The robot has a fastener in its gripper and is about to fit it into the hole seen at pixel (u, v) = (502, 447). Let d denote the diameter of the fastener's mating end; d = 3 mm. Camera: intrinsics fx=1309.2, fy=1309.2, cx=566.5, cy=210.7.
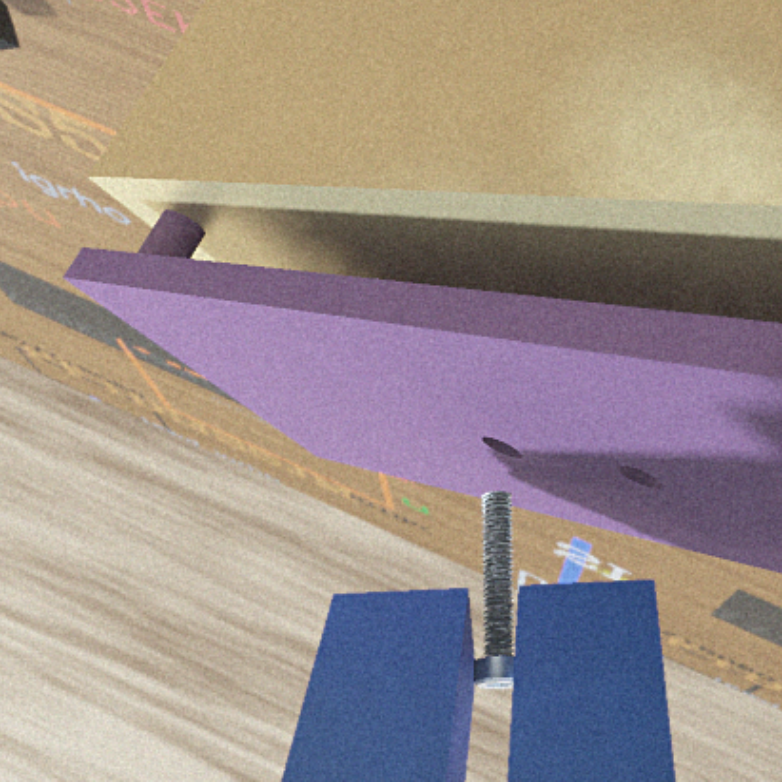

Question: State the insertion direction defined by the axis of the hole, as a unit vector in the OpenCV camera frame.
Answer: [0.39, -0.82, 0.41]
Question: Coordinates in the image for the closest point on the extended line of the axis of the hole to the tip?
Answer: (491, 471)
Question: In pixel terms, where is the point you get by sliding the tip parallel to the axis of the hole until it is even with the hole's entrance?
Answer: (507, 472)
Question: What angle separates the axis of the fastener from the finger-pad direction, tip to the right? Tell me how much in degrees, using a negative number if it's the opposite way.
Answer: 0.0
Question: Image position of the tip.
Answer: (497, 494)
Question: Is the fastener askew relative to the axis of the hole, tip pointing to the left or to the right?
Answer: left
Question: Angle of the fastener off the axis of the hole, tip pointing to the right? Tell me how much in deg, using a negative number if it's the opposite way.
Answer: -24.6
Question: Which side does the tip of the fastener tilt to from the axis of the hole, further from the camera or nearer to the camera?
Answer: further
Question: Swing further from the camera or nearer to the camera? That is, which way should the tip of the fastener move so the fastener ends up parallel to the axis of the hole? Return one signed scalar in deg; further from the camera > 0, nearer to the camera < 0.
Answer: -6.0
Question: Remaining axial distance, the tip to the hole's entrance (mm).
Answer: 2.4 mm
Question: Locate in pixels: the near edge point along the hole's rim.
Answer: (504, 442)
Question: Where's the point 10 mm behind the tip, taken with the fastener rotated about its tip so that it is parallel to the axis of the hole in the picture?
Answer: (453, 591)
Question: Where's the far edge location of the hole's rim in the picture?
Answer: (500, 452)
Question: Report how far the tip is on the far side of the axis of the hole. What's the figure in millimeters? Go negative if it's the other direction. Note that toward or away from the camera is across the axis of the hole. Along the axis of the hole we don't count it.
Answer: +8.0
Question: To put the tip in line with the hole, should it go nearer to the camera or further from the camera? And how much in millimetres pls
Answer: nearer, 8.0 mm
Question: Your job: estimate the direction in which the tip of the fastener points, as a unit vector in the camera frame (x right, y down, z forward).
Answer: [-0.04, -0.88, 0.48]
